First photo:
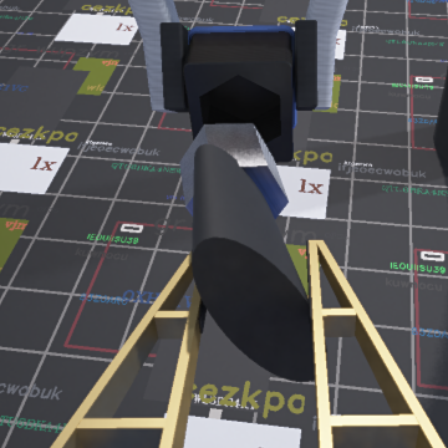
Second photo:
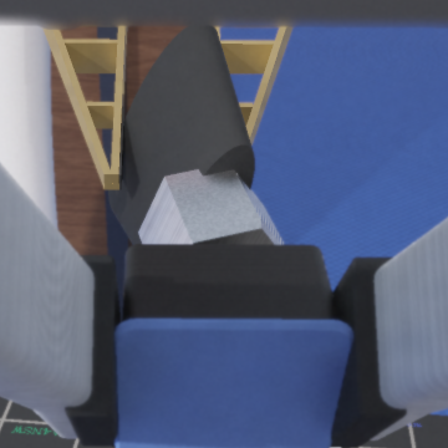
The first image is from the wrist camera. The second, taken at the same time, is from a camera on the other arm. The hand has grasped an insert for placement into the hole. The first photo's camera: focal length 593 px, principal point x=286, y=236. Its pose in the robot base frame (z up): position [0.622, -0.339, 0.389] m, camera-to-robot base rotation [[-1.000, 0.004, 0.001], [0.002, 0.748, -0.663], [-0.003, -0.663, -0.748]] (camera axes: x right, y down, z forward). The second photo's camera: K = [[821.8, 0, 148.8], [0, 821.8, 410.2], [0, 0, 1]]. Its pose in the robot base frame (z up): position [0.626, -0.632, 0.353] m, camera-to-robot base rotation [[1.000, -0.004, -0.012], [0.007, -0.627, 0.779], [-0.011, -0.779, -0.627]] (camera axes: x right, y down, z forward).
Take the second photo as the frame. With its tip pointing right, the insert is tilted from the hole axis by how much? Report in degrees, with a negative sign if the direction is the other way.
12
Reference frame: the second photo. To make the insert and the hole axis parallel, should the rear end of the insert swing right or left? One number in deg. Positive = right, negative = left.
12
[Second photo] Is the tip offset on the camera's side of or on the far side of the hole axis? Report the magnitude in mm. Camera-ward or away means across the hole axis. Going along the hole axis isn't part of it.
4 mm to the far side
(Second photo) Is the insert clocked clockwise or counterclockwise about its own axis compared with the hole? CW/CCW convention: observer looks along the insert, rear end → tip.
counterclockwise
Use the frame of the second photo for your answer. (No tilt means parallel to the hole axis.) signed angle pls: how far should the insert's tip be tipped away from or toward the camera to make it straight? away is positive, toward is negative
-4°
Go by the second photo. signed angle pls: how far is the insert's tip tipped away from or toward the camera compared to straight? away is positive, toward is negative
+4°
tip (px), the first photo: x=226, y=158
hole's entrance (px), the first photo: x=241, y=116
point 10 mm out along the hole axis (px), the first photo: x=239, y=132
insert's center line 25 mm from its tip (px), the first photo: x=238, y=205
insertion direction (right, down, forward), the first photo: [0.00, -0.68, 0.74]
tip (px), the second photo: x=229, y=283
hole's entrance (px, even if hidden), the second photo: x=217, y=330
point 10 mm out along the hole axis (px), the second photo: x=215, y=298
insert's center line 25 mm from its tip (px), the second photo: x=200, y=217
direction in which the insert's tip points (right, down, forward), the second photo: [0.20, 0.71, -0.67]
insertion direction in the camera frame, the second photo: [-0.01, 0.70, -0.71]
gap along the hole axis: 19 mm
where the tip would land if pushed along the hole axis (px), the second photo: x=236, y=343
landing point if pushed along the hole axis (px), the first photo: x=231, y=124
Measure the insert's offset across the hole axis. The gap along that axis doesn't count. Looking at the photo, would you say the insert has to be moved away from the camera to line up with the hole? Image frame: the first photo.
No
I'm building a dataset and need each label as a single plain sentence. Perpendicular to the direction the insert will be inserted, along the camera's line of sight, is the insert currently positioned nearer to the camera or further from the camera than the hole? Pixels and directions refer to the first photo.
It is positioned further from the camera.
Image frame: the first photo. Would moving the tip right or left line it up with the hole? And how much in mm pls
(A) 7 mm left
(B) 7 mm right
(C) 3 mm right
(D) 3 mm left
C
